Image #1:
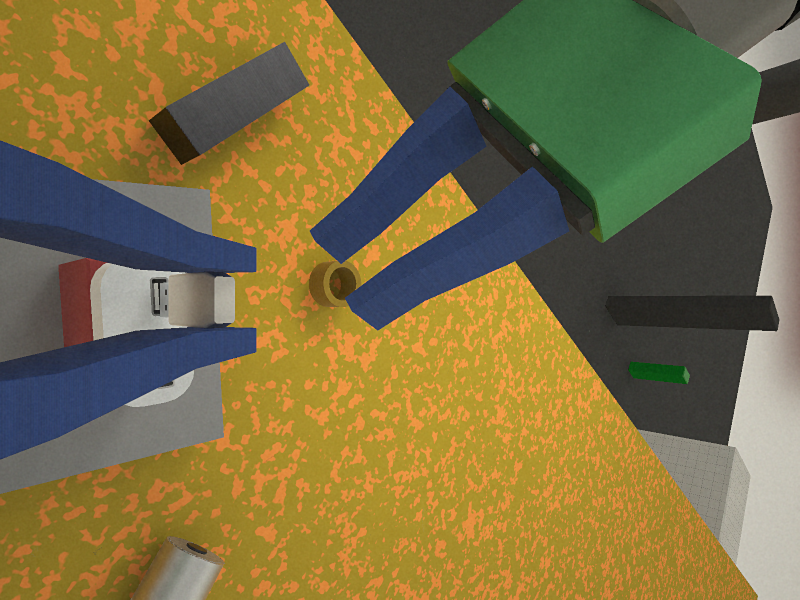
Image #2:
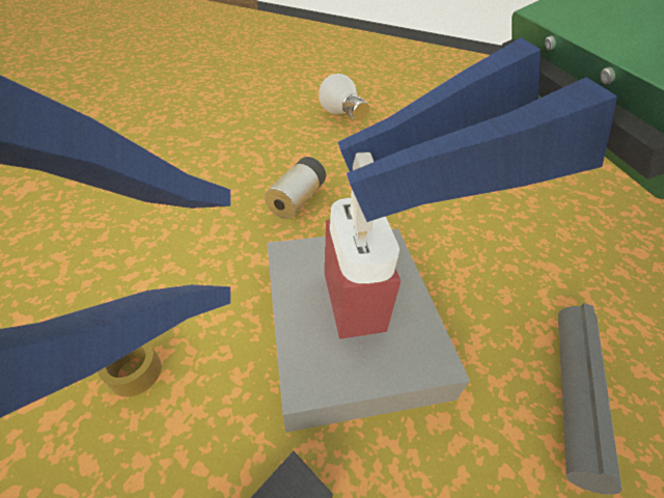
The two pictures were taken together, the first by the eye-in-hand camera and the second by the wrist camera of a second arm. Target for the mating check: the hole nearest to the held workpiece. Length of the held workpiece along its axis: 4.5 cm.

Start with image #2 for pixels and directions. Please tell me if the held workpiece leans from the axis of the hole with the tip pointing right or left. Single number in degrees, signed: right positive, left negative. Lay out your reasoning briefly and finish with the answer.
Tip at [359, 238]
30 mm back along its center line: [363, 190]
If it were straight, that would be at [365, 189]
The difference has a component of 2.0 px left
At about 2.25 px/mm, that's 2.0 / 2.25 = 0.9 mm
Its back end leans asin(0.9 / 30) = 2° that way, so its tip points right
=> 2
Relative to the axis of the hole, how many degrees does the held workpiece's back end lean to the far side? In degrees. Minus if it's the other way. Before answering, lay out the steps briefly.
Tip at [359, 238]
30 mm back along its center line: [363, 190]
If it were straight, that would be at [365, 189]
The difference has a component of 0.4 px to the near side
At about 1.33 px/mm, that's 0.4 / 1.33 = 0.3 mm
Its back end leans asin(0.3 / 30) = 1° that way, so its tip points to the far side
=> -1
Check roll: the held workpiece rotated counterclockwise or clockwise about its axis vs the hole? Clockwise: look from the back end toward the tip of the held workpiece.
clockwise
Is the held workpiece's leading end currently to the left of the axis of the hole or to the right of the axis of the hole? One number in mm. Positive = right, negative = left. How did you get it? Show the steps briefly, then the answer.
Tip at [359, 238], hole at [361, 244]
Gap along the axis ≈ 3.0 mm
Pushed straight in, it lands at [358, 242]
Its miss has a component of 2.8 px left
Scale that way ≈ 1.97 px/mm
Offset = 2.8 / 1.97 = 1.4 mm
=> -1.4
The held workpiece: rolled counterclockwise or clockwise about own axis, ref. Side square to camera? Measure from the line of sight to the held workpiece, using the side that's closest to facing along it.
counterclockwise
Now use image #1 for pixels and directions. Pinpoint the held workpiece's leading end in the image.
[166, 299]
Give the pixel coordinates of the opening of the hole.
[160, 296]
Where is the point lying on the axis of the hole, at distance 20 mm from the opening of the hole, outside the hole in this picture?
[180, 296]
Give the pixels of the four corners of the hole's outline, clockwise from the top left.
[151, 279], [166, 278], [168, 313], [153, 314]
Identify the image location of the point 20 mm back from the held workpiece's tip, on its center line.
[189, 299]
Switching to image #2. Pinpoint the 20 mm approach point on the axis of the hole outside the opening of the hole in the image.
[365, 213]
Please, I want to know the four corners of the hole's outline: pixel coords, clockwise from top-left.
[353, 236], [363, 235], [369, 252], [359, 253]
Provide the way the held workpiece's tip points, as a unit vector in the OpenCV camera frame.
[-0.01, 0.70, 0.71]
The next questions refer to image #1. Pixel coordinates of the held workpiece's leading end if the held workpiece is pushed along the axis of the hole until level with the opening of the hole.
[163, 299]
